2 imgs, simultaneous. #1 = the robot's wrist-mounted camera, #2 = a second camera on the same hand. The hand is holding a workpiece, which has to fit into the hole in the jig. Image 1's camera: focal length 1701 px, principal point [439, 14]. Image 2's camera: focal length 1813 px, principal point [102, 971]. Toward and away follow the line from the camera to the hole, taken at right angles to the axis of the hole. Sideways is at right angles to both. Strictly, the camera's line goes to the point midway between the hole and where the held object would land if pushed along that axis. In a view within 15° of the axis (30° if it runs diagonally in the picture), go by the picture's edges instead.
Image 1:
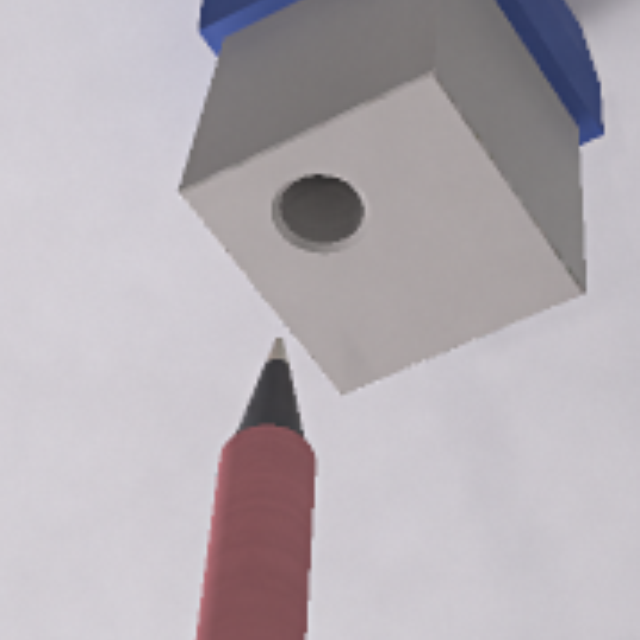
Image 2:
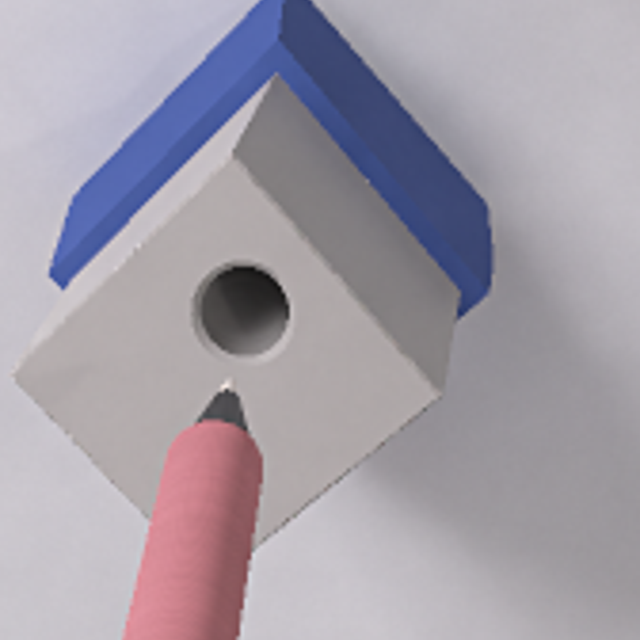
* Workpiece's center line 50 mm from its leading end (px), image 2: [186, 610]
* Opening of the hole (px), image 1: [321, 213]
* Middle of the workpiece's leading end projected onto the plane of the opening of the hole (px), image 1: [307, 192]
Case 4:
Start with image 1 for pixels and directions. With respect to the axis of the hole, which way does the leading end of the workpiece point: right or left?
Left
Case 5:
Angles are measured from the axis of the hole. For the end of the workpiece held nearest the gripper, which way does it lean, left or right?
right
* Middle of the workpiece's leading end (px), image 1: [279, 340]
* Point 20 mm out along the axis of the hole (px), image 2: [218, 371]
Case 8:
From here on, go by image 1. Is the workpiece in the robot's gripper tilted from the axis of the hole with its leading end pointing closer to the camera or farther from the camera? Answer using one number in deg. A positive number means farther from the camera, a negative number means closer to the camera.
4
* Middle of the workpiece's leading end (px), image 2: [230, 382]
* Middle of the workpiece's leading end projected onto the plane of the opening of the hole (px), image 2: [266, 296]
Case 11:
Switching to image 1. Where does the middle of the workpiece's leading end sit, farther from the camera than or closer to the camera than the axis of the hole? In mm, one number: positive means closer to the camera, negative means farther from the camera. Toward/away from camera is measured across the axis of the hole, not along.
3.0
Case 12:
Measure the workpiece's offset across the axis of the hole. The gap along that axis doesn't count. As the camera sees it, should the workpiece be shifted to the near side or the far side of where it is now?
the far side
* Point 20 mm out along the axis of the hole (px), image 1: [304, 310]
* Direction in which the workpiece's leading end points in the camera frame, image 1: [-0.03, -0.45, 0.89]
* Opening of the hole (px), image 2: [243, 314]
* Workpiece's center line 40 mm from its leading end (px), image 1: [255, 597]
